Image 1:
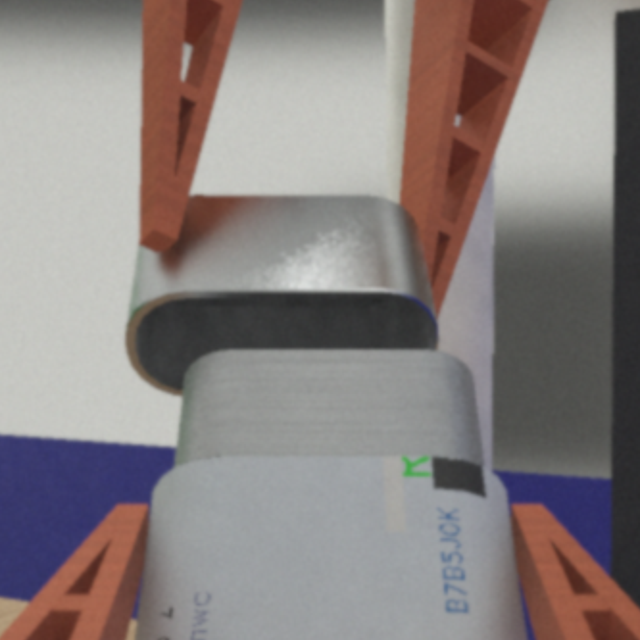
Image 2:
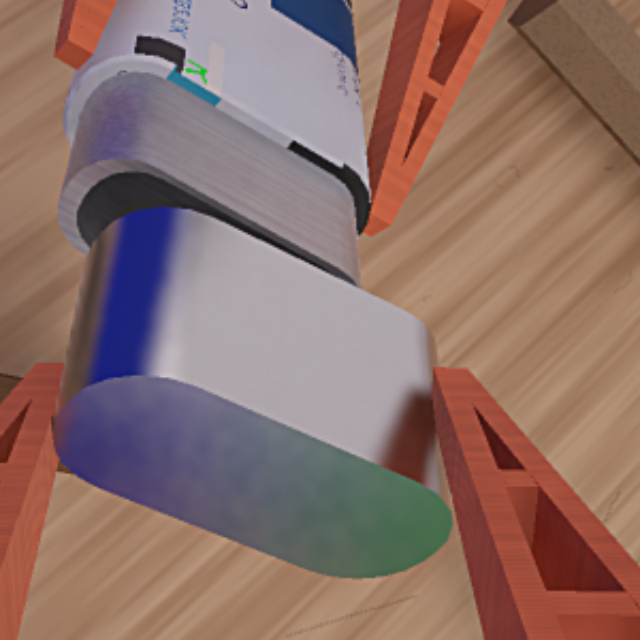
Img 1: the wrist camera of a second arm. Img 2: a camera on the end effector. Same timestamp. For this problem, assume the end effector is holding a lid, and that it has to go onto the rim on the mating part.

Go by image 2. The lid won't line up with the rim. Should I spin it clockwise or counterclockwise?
Spin it 1.7° clockwise.
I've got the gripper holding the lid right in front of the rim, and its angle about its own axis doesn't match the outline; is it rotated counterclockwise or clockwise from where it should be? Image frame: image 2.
It's rotated 1.7° counterclockwise from where it should be.
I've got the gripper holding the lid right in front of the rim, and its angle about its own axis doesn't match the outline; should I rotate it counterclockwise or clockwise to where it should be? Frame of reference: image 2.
Rotate it 1.7° clockwise.
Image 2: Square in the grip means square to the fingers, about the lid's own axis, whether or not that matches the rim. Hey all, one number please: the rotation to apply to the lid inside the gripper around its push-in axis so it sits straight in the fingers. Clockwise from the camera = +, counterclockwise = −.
-31.4°
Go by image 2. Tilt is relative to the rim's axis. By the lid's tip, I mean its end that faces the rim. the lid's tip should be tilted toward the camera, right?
no
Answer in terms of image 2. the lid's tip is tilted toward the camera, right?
yes
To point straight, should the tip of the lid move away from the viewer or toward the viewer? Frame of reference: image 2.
away
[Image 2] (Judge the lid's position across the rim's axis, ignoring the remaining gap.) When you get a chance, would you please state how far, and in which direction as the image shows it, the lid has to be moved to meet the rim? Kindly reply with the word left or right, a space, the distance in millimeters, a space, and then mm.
left 6.5 mm
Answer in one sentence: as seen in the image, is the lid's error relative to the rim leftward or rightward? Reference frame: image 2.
Its error is rightward.
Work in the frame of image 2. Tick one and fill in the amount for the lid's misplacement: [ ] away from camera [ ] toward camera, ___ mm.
Away from camera, 2.0 mm
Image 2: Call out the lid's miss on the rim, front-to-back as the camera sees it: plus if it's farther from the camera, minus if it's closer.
+2.0 mm
